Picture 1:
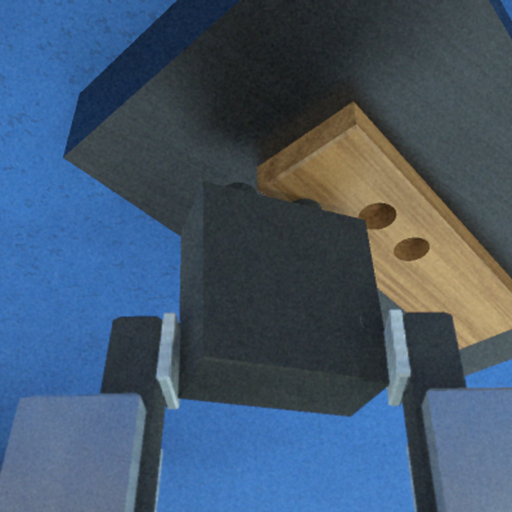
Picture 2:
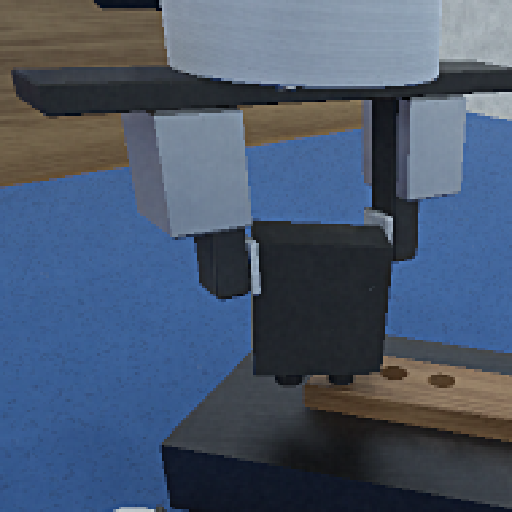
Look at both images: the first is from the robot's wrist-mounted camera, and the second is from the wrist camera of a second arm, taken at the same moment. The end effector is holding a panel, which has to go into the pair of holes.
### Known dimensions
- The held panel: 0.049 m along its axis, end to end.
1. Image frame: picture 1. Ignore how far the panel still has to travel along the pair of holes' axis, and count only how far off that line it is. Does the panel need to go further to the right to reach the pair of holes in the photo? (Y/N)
Y
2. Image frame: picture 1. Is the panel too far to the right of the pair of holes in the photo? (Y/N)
N
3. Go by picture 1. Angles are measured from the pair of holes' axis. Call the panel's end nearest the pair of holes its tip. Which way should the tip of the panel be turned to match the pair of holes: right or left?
Right
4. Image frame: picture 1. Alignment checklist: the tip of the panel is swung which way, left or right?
left
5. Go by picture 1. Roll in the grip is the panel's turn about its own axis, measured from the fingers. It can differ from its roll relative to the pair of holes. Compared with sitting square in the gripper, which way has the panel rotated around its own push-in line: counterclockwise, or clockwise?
It has rotated clockwise, by 23 degrees.
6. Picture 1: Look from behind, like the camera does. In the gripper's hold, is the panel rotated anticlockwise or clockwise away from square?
It's rotated clockwise by 23 degrees.
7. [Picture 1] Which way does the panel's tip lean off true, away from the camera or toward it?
Toward
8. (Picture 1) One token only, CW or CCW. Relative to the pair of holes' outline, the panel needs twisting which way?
CW
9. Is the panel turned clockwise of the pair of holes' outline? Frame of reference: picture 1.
No.
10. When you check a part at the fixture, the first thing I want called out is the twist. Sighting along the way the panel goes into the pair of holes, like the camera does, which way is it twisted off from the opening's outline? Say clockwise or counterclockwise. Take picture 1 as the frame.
counterclockwise
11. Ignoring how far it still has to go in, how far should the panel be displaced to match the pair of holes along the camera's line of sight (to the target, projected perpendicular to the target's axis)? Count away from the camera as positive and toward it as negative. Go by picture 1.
+17.3 mm
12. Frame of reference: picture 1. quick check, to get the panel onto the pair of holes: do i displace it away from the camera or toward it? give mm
away from the camera, 17.3 mm
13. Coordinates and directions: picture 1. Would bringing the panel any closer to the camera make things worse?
Yes
